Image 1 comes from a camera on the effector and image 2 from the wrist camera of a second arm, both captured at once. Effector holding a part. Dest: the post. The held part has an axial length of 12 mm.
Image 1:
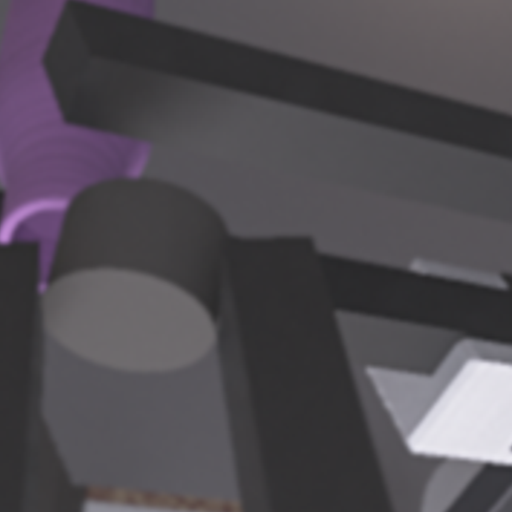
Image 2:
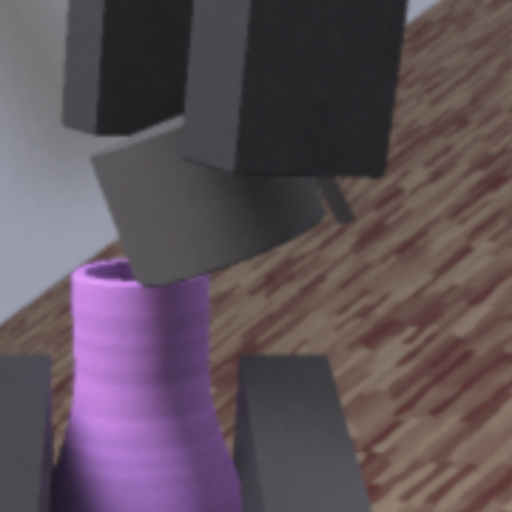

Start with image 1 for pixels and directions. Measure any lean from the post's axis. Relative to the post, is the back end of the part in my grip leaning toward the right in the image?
No
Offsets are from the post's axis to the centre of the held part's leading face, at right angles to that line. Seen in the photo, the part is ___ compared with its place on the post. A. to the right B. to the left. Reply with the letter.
A
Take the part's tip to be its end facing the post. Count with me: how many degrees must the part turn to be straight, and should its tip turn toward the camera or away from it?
18 degrees, away from the camera.
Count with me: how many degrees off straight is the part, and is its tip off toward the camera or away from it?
18 degrees, toward the camera.
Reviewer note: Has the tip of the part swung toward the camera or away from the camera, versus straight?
The tip has swung 18° toward the camera.
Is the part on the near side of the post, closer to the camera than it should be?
Yes
